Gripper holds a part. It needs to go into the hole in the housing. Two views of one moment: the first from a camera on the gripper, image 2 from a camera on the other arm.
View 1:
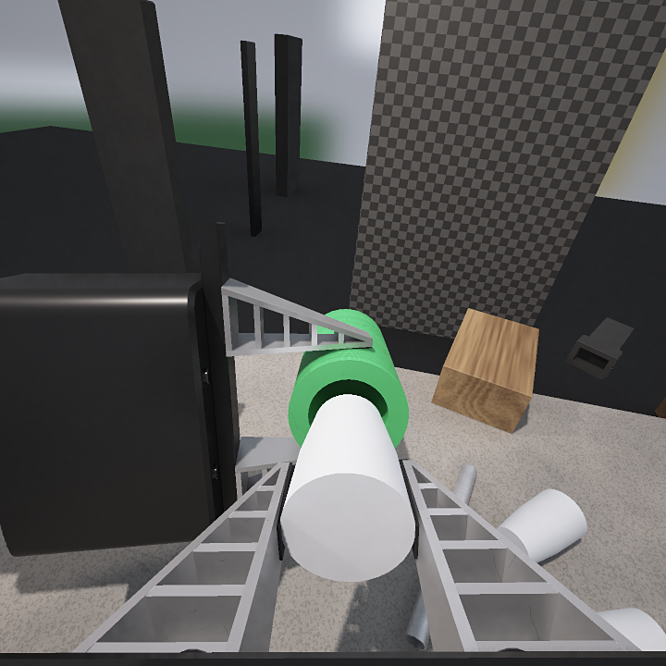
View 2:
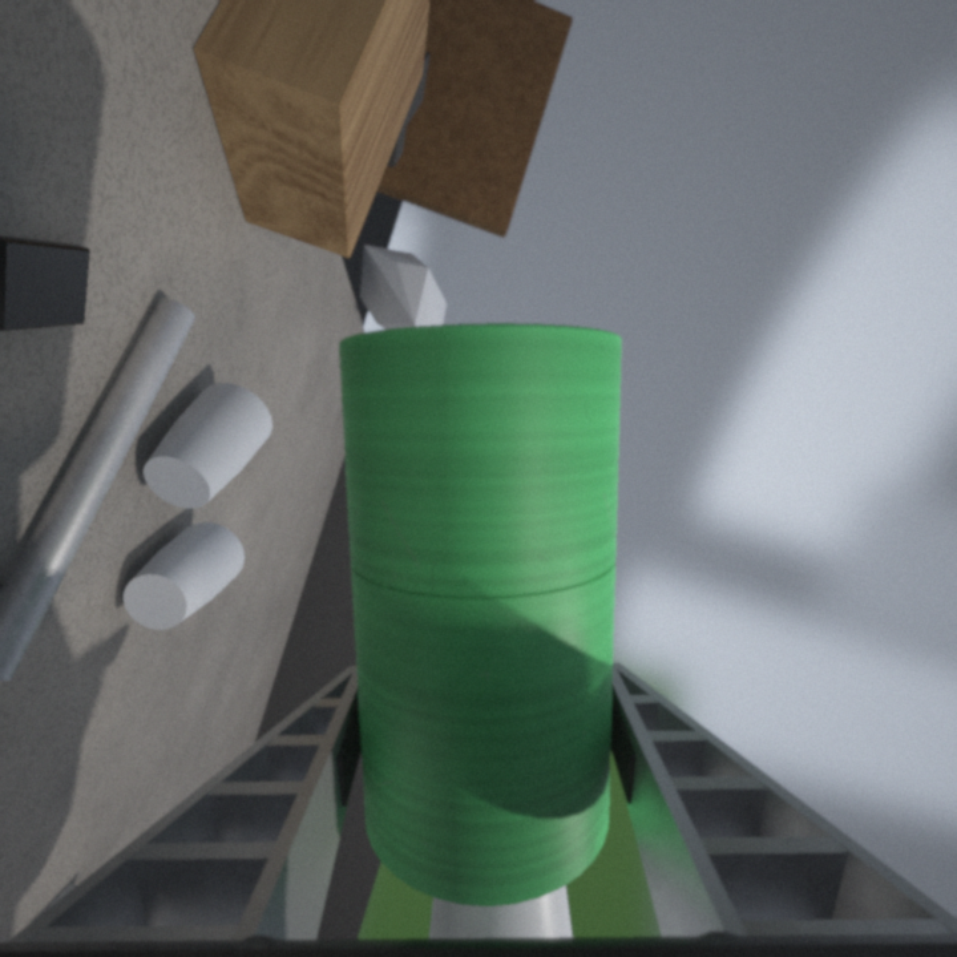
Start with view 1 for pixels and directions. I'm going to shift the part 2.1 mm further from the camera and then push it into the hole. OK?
Yes. It's already straight, so go ahead.
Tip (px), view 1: (348, 425)
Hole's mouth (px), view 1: (348, 416)
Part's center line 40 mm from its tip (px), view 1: (347, 523)
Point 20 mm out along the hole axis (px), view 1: (349, 451)
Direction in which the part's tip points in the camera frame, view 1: [0.05, -0.30, 0.95]
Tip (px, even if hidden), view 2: (499, 846)
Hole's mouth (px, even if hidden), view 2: (486, 797)
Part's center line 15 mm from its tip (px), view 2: (500, 923)
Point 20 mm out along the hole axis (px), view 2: (488, 899)
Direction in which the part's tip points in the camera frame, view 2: [-0.01, -0.99, -0.14]
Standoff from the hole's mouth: 9.3 mm
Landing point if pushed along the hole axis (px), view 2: (499, 798)
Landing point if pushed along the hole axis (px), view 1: (347, 410)
